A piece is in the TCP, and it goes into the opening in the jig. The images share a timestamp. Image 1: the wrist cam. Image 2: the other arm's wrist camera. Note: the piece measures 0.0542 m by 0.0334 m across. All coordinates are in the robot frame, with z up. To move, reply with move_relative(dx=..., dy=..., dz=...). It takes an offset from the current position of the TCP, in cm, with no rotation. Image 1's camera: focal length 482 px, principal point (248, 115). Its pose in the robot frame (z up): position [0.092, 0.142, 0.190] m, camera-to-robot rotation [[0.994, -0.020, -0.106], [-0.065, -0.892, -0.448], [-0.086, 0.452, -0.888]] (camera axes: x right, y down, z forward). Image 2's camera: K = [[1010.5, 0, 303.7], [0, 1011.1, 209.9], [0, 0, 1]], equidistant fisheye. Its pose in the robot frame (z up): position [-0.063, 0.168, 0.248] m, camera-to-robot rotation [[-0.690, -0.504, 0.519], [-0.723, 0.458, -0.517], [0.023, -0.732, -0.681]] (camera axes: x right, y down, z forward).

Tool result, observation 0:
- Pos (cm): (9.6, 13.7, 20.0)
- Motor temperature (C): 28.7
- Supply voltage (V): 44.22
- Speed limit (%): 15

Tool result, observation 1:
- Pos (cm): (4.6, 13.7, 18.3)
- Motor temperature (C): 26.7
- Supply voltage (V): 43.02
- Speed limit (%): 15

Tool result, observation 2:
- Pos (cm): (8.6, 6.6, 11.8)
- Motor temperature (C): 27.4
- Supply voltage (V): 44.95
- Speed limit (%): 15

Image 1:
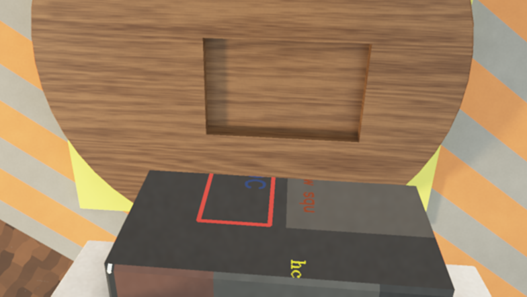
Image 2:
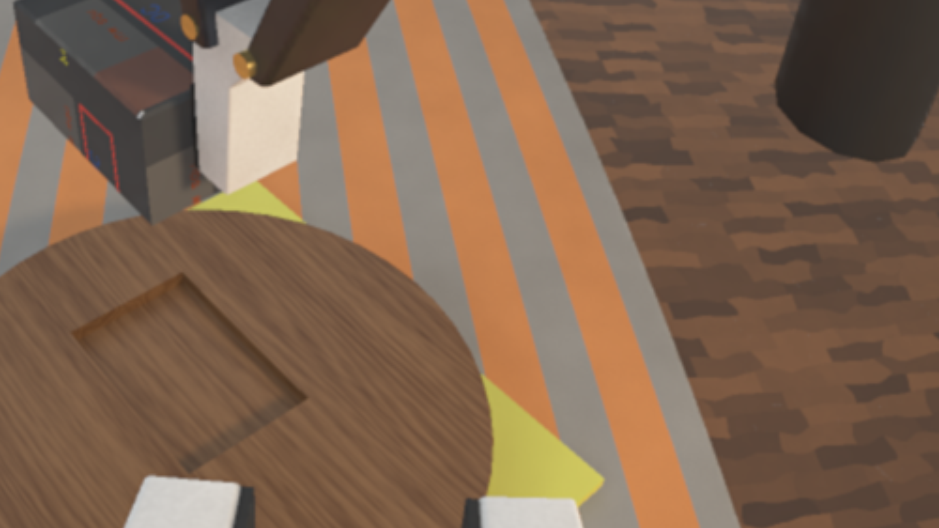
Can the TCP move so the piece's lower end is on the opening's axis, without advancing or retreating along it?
move_relative(dx=0.0, dy=-0.3, dz=0.0)
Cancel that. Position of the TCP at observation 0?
(9.6, 13.7, 20.0)
